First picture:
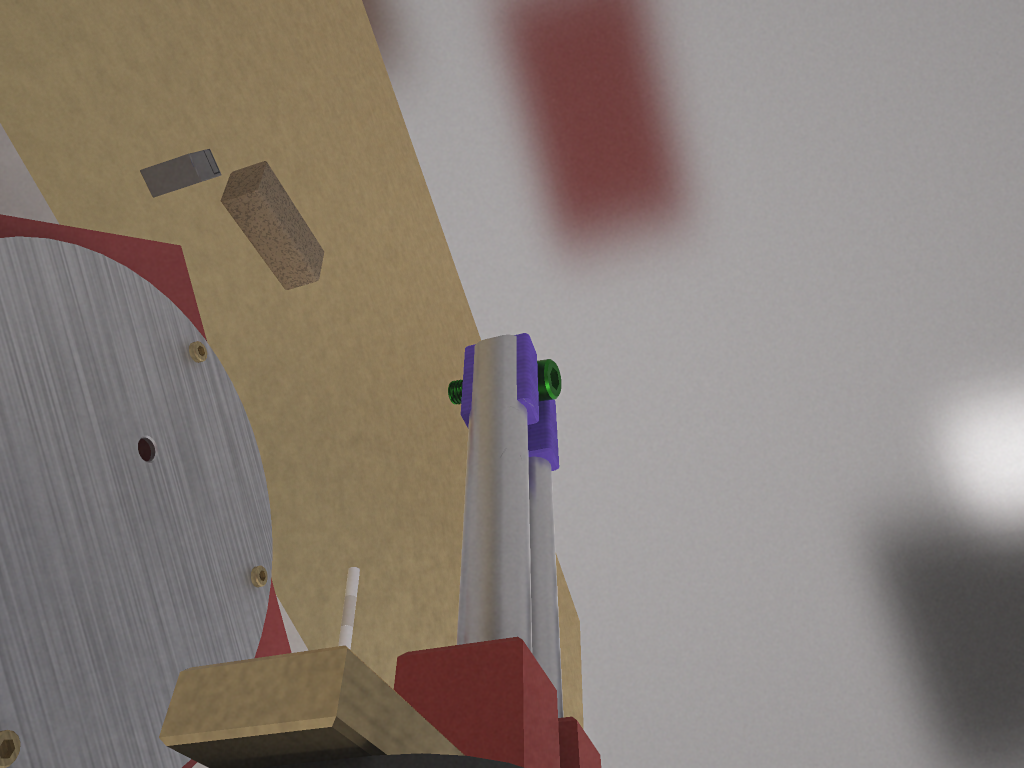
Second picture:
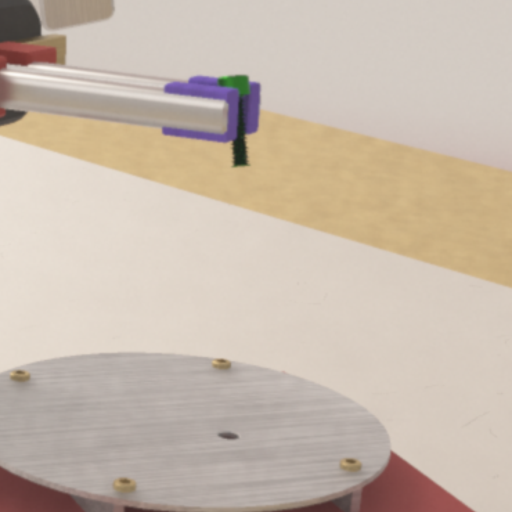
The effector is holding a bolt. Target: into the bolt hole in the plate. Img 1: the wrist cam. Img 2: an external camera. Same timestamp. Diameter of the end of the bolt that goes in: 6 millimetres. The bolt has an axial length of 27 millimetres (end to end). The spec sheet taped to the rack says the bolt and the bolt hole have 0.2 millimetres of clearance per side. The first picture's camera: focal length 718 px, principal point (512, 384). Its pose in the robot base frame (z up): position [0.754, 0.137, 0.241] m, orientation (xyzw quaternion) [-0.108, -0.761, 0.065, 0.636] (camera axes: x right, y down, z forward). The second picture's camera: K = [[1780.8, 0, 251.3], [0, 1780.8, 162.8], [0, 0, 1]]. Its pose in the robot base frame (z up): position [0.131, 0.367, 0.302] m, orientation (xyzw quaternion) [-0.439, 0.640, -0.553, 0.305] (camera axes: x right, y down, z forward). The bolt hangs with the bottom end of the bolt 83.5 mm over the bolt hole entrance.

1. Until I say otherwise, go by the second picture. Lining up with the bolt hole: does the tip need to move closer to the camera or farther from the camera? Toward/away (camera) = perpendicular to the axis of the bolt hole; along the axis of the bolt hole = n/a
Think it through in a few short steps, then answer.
The second picture: tip at (241, 166), bolt hole at (228, 434)
The first picture: tip at (453, 392), bolt hole at (148, 449)
Let g be the gap along the axis, d the offset away from the second picture's camera, and s the offset to the right in the second picture
s ≈ -4.0 mm
In the second picture it looks 77.1 mm out along the axis: 0.94 g + 0.35 d = 77.1
In the first picture it looks 66.7 mm out along the axis: 0.79 g - 0.55 d + 0.27 s = 66.7
Solving: g = 83.3 mm, d = -3.5 mm
Final answer: farther
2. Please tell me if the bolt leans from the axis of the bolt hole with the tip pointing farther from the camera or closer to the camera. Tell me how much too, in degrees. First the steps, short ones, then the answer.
If it were straight, the bolt would be seen about 78° from end-on
It's seen about 89° from end-on
Its tail end leans 89 - 78 = 11° farther from the camera, so its tip points closer to the camera
Final answer: 11 deg closer
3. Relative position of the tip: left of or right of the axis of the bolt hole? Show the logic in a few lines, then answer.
Tip at (241, 166), bolt hole at (228, 434)
Gap along the axis ≈ 83.5 mm
Pushed straight in, it lands at (214, 437)
Its miss has a component of 13.4 px left
Scale that way ≈ 3.32 px/mm
Offset = 13.4 / 3.32 = 4.0 mm
Final answer: left
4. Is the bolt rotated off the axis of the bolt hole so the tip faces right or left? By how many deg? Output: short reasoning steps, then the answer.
Tip at (241, 166)
20 mm back along its center line: (234, 98)
If it were straight, that would be at (247, 99)
The difference has a component of 13.0 px left
At about 3.45 px/mm, that's 13.0 / 3.45 = 3.8 mm
Its tail end leans asin(3.8 / 20) = 11° that way, so its tip points right
Final answer: 11 deg right
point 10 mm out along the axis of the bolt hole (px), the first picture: (181, 440)
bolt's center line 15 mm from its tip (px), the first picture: (509, 385)
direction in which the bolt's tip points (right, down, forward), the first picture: [-0.90, 0.13, 0.42]
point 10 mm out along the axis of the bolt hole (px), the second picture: (231, 403)
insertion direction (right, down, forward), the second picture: [-0.10, 0.97, 0.20]
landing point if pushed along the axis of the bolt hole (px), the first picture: (155, 466)
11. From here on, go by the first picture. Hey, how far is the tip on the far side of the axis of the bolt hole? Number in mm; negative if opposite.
1.1
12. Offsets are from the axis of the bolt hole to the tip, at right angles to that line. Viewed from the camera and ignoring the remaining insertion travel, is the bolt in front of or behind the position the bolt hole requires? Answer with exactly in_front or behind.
behind
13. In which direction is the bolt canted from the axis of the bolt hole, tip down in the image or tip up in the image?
up
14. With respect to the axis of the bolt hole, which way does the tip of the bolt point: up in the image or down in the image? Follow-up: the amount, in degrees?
5 deg up
